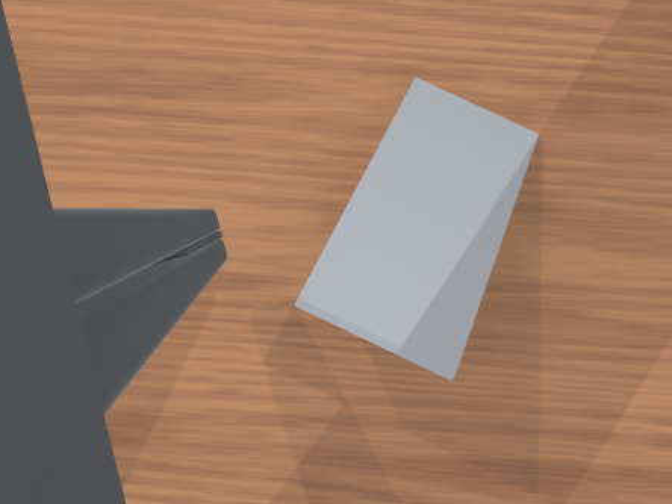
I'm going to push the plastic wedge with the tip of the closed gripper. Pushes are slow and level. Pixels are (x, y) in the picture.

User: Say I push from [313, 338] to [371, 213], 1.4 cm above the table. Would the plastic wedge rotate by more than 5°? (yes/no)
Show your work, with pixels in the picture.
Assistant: In the picture, it goes mostly up.
The center of mass is at [418, 235].
The push's line passes left of the center of mass.
Pushing up, left of the center of mass, turns it clockwise.
Answer: yes
